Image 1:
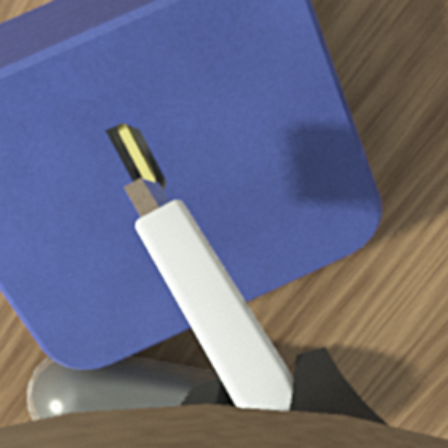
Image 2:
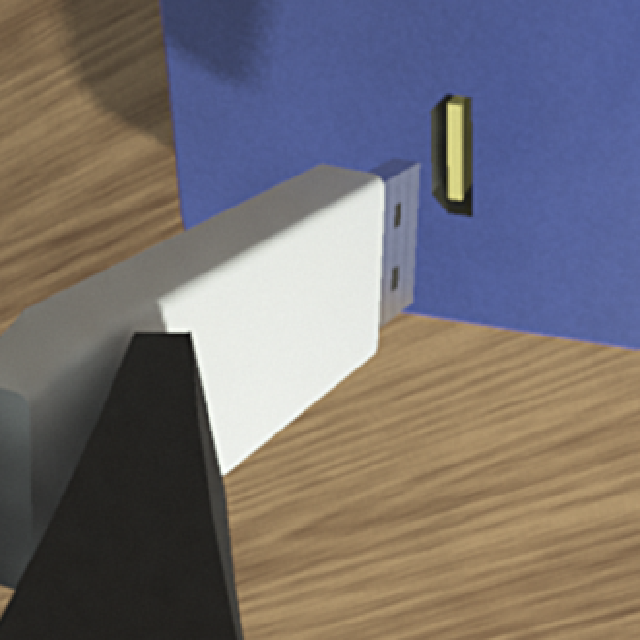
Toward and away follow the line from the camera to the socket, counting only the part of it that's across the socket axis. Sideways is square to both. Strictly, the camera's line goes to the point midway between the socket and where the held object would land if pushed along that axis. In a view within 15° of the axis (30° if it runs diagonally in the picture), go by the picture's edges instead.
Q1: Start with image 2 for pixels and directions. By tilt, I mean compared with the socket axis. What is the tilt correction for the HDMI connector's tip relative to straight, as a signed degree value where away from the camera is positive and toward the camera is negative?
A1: -4°
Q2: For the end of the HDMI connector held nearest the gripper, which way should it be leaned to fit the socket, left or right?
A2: right
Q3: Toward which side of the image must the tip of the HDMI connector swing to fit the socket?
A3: Left
